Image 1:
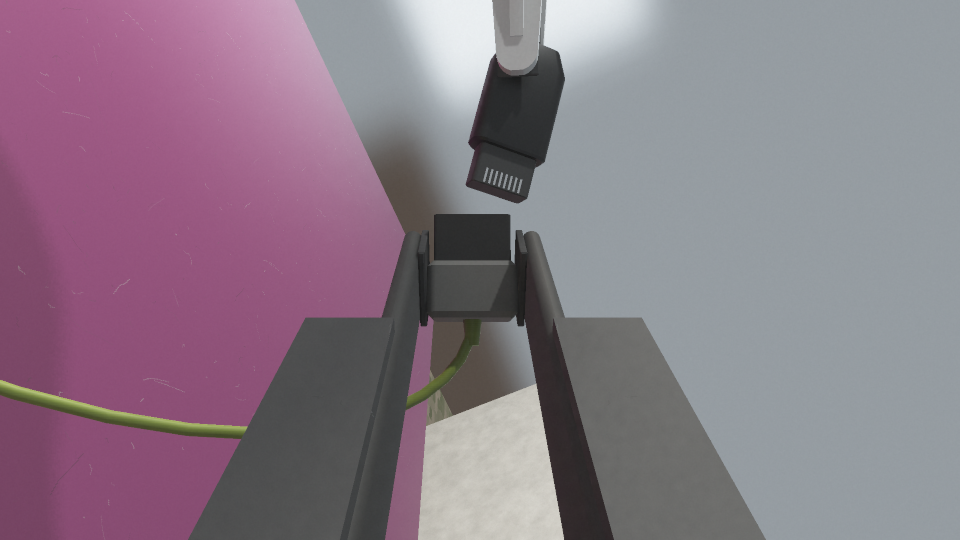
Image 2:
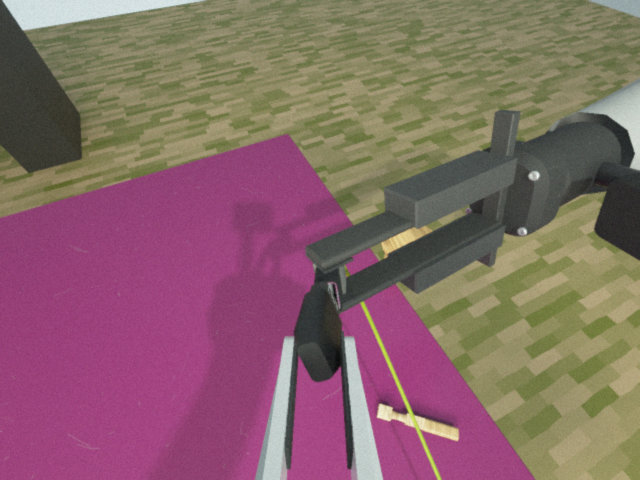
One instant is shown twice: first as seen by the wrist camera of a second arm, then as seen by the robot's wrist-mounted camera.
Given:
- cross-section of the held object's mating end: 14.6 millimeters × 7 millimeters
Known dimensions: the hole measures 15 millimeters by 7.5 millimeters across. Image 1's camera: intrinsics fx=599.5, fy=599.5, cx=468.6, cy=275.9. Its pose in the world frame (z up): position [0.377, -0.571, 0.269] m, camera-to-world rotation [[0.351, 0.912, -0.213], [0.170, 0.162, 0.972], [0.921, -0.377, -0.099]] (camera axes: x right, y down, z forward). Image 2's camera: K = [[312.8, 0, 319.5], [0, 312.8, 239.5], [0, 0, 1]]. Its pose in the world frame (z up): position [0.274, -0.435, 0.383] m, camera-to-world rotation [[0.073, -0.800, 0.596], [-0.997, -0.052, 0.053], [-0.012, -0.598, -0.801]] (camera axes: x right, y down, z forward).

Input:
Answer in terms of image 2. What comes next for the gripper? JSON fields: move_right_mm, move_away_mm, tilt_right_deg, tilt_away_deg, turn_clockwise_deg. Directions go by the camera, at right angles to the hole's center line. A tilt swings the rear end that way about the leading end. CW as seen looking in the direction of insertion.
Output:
{"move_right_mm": 1.3, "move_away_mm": 5.6, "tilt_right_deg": 2, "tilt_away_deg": 14, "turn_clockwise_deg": 16}
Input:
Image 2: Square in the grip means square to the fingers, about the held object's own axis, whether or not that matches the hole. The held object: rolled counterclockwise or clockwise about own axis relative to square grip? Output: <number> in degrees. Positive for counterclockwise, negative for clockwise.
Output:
+24
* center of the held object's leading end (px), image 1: (495, 192)
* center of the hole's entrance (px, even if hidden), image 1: (472, 219)
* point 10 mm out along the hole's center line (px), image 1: (472, 179)
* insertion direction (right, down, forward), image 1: [0.00, 0.99, -0.16]
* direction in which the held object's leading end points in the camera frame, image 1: [-0.25, 0.96, -0.14]
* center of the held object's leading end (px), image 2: (325, 297)
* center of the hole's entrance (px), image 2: (328, 296)
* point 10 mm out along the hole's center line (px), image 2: (327, 314)
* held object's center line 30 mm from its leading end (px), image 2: (317, 344)
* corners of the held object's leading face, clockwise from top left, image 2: (310, 285), (326, 279), (340, 310), (324, 315)
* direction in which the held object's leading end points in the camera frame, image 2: [0.09, -0.31, 0.95]
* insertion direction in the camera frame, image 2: [0.07, -0.53, 0.84]
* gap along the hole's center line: 7 mm
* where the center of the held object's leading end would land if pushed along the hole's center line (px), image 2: (326, 286)
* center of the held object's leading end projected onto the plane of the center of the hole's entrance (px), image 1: (496, 219)
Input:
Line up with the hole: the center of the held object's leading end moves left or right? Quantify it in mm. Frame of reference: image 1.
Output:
left, 6 mm
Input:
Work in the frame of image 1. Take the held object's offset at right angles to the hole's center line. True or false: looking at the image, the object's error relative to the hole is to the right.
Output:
True
